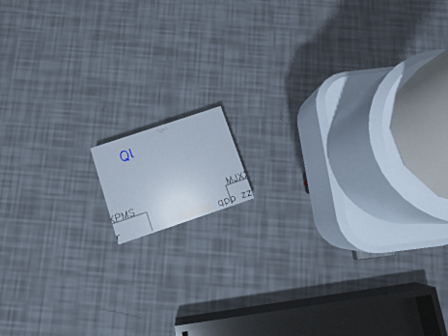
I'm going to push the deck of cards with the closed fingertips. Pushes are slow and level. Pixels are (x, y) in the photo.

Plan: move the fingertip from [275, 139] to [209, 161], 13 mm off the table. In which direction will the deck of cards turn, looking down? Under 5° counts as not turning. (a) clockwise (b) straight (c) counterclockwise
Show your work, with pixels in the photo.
In the photo, it goes mostly left.
The center of mass is at [171, 174].
The push's line passes through the center of mass.
Pushing left, through the center of mass, slides it with almost no turn.
Answer: b
